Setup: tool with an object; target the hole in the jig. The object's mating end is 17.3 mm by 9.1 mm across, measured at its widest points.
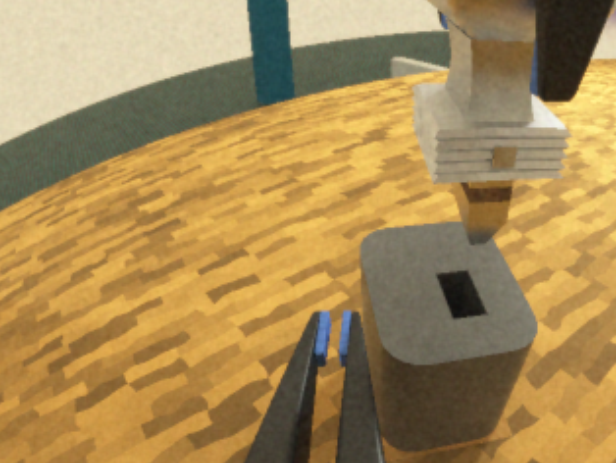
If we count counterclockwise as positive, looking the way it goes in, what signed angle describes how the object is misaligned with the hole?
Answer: -5°

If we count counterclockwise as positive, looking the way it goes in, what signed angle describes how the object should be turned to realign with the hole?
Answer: 5°

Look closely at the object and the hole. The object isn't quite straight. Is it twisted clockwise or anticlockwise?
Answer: clockwise

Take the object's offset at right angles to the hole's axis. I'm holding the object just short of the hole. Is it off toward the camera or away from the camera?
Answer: It's off toward the camera.

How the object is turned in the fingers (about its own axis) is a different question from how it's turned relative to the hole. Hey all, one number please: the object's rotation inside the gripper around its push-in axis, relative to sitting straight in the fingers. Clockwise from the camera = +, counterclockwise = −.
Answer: 5°

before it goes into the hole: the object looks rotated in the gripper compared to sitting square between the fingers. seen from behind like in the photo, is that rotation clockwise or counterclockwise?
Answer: clockwise

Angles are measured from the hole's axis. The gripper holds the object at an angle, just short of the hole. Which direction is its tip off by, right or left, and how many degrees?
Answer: Right, 3 degrees

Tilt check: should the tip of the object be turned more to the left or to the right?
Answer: left

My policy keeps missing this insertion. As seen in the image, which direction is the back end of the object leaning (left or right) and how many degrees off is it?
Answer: Left, 3 degrees
